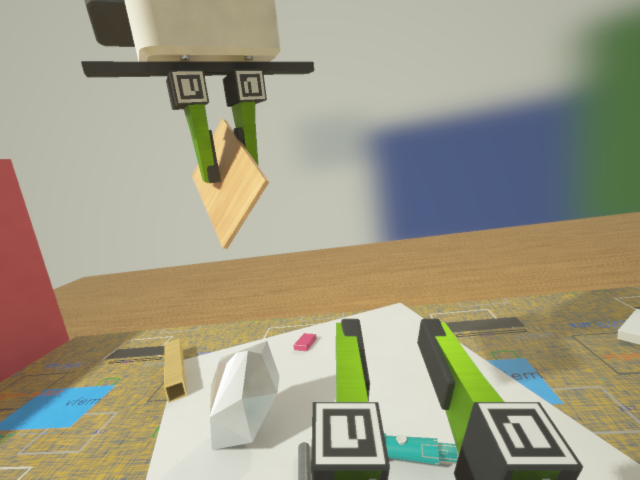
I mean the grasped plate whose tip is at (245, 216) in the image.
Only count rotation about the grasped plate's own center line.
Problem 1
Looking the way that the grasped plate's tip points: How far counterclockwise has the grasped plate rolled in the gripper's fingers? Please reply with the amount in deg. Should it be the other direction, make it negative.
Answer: 31.4
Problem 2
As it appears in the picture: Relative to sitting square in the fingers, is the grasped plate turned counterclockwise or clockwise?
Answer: Clockwise
